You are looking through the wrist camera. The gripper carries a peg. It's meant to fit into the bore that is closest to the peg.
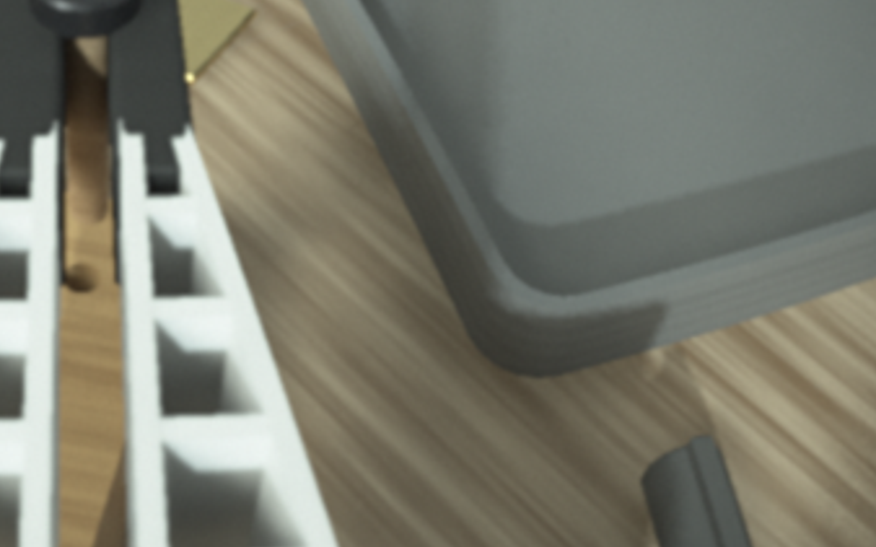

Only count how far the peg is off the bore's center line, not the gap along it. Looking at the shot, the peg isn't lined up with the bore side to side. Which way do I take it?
Left
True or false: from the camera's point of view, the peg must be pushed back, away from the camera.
False
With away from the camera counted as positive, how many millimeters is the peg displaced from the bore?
3 mm
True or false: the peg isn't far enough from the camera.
False
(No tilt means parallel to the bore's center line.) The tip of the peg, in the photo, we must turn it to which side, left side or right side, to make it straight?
right
